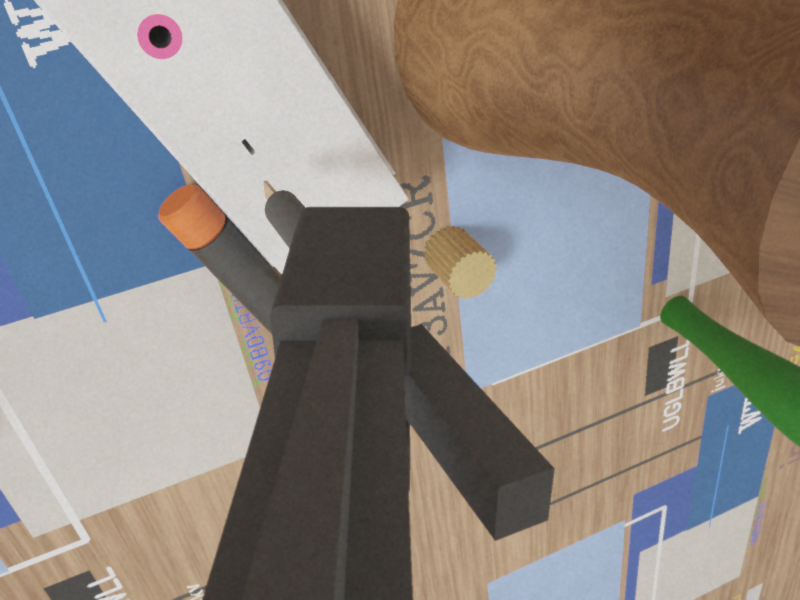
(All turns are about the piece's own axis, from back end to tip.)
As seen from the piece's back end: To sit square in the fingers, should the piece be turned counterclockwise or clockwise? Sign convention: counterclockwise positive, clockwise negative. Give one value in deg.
0
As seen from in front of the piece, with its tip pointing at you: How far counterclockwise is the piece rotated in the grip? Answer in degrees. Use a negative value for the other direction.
0
